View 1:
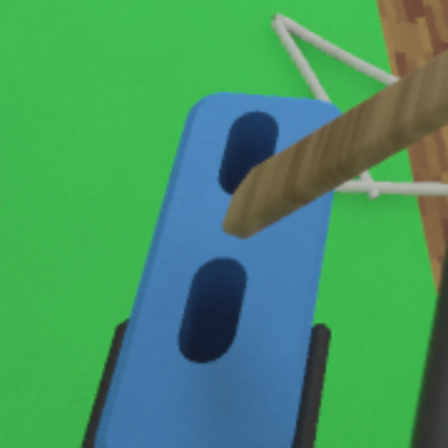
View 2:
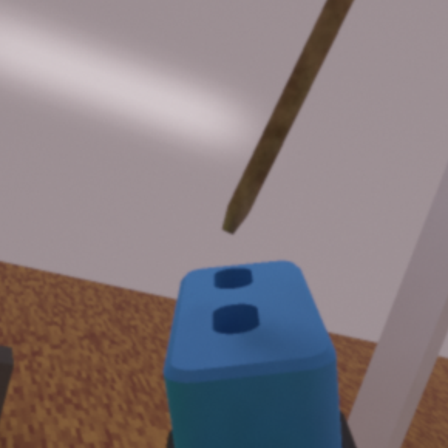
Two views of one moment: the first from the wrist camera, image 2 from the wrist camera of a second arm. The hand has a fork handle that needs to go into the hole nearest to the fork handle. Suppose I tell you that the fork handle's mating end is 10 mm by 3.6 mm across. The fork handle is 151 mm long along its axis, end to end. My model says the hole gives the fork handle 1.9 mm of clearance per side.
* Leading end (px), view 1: (234, 212)
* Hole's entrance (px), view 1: (213, 308)
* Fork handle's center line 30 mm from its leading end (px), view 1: (376, 128)
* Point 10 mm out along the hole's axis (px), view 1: (216, 277)
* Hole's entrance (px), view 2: (235, 318)
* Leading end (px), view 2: (229, 229)
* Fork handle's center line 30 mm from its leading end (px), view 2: (315, 52)
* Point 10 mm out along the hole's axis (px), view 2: (228, 256)
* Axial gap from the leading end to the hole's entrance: 12.6 mm
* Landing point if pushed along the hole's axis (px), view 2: (237, 302)
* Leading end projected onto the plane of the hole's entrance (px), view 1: (229, 252)

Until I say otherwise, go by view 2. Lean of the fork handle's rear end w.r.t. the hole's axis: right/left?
Right

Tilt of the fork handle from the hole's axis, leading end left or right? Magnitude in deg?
Left, 31.5 degrees

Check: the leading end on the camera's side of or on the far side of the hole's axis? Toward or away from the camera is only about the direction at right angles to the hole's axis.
Far side

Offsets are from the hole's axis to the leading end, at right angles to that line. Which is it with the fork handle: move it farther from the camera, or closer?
Move it closer to the camera, 7.5 mm.

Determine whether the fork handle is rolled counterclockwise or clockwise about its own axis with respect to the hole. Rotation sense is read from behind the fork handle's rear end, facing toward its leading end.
Clockwise

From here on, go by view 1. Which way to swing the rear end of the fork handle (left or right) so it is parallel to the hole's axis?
Left

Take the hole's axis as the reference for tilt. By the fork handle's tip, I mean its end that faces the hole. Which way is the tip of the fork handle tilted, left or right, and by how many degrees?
Left, 31.2 degrees
